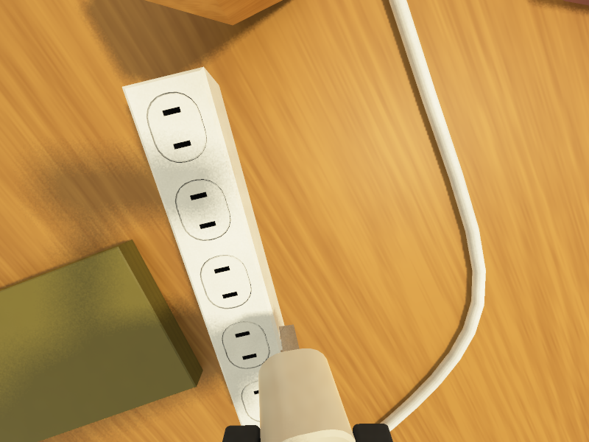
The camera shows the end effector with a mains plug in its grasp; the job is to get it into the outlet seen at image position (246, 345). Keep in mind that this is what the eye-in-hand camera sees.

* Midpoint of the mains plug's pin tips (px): (286, 338)
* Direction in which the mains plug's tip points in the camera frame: [-0.17, -0.30, 0.94]
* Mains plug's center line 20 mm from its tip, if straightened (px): (287, 375)
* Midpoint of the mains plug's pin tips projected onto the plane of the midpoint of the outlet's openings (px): (286, 325)

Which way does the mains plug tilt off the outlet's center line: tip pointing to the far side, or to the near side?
Near side

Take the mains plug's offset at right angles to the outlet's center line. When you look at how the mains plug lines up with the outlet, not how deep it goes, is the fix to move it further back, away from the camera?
Yes

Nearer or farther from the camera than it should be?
nearer

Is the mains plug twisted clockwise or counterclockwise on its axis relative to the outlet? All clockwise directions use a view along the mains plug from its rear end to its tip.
Clockwise

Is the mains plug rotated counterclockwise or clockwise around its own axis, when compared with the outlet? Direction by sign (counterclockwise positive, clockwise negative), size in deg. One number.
-11

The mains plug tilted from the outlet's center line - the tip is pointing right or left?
Left

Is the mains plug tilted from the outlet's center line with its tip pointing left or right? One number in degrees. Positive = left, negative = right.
+8
